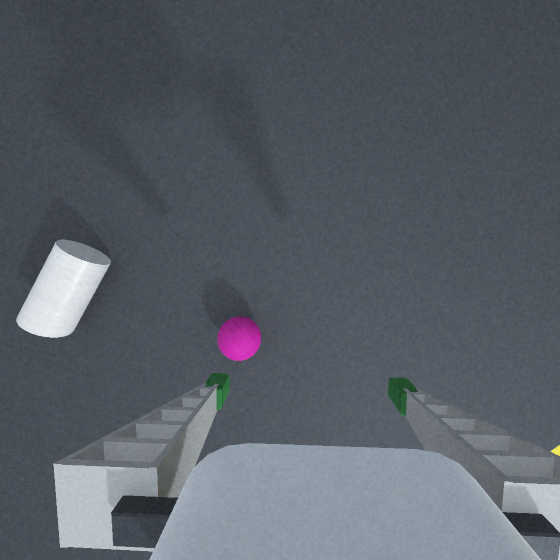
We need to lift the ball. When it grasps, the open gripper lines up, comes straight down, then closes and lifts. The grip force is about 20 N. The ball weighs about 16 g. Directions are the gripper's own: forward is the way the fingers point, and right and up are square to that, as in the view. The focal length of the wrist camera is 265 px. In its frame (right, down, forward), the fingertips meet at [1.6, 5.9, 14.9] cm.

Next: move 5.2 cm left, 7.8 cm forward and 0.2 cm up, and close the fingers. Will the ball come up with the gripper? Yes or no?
Yes

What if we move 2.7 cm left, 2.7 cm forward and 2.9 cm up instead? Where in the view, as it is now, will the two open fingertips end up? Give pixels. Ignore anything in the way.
[198, 320] and [333, 322]

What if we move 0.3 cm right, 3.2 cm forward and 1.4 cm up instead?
[244, 340] and [375, 342]
